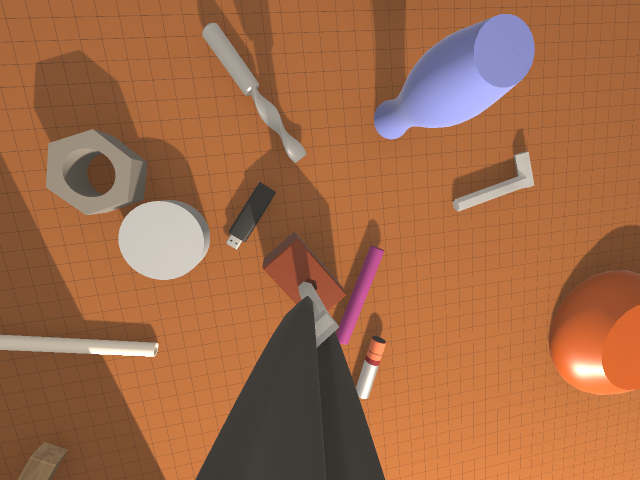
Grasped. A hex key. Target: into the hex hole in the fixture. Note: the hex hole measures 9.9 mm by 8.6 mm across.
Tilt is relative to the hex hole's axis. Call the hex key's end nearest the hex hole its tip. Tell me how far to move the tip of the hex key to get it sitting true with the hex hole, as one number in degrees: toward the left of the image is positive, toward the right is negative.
-2°
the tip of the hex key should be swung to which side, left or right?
right
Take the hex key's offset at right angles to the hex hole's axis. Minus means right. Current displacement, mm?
3 mm
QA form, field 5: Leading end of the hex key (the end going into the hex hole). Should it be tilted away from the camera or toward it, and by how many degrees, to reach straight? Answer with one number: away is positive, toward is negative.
-2°
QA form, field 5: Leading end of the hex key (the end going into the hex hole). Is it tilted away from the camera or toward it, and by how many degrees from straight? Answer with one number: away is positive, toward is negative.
2°
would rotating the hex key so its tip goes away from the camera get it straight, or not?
no
